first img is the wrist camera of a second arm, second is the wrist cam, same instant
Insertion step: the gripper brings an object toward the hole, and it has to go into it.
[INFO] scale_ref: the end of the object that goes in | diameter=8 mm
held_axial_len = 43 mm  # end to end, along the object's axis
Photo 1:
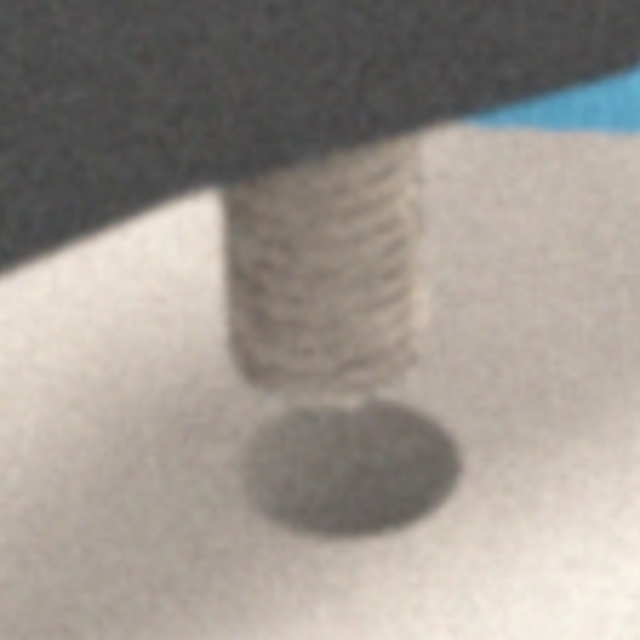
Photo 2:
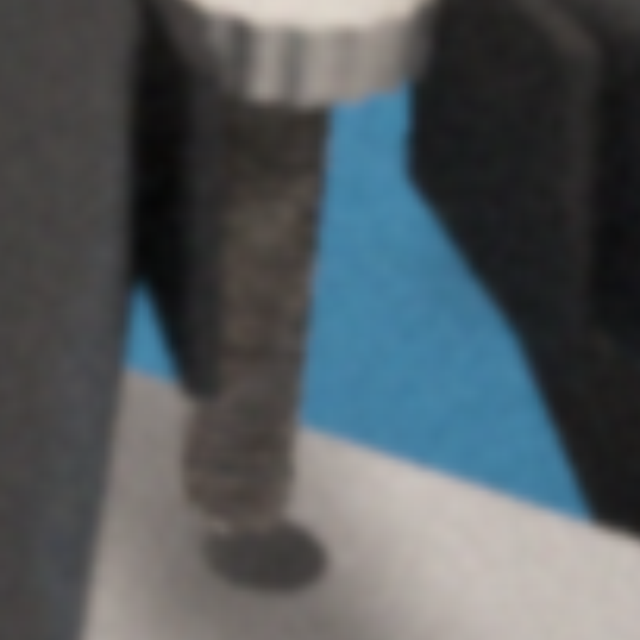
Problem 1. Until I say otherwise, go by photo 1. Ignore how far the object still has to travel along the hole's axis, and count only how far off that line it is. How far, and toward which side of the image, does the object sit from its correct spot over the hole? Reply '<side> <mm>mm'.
left 1mm

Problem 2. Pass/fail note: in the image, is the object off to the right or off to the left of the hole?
Off to the left

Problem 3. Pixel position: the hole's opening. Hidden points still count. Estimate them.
(349, 466)

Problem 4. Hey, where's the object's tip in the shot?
(327, 346)

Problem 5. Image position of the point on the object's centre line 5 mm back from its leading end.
(323, 249)

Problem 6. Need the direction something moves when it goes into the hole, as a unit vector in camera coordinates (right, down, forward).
[-0.03, 0.80, 0.60]

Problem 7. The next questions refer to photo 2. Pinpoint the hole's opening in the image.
(264, 553)

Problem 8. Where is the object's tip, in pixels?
(234, 499)

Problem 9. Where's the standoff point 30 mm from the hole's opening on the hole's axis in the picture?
(283, 185)

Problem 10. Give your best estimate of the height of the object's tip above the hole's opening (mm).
4 mm

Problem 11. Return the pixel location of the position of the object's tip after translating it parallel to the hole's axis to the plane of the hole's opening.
(231, 550)

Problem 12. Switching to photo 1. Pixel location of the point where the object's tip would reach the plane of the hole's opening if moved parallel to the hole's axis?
(330, 432)

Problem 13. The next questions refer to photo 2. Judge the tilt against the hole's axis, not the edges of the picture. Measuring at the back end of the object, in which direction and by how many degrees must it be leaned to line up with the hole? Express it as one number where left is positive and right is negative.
+3°

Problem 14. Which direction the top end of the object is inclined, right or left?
It is inclined to the right.
